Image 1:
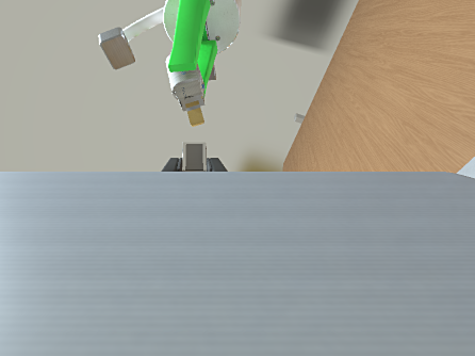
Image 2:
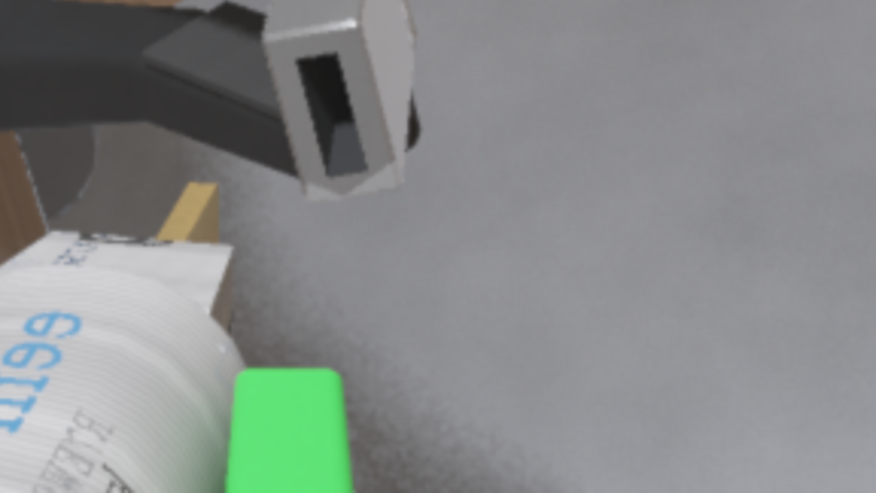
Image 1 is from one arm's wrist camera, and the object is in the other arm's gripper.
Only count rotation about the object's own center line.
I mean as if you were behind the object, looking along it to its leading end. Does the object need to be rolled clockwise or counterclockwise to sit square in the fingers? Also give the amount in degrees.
counterclockwise, 1 deg
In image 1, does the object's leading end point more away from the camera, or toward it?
toward
